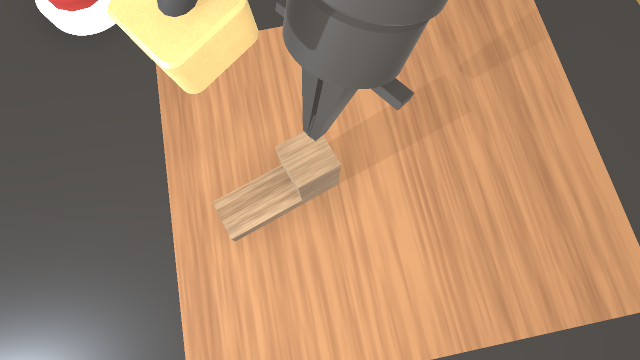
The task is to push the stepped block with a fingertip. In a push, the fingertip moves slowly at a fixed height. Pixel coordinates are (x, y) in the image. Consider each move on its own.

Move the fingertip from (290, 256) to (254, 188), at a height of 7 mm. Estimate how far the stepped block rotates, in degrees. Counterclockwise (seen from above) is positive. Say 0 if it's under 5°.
-25

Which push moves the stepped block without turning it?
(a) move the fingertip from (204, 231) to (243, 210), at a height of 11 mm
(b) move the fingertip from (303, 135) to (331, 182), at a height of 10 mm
(a)

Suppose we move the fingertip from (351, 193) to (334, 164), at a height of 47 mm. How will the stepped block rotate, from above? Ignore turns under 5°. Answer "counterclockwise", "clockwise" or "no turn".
counterclockwise

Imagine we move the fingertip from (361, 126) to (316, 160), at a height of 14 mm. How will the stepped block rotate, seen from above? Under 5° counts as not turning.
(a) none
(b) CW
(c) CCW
a

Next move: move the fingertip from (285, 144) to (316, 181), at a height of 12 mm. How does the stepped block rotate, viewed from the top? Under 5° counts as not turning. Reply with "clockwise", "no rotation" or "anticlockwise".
clockwise

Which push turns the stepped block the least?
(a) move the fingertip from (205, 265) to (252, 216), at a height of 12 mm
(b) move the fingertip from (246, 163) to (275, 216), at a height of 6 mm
(a)
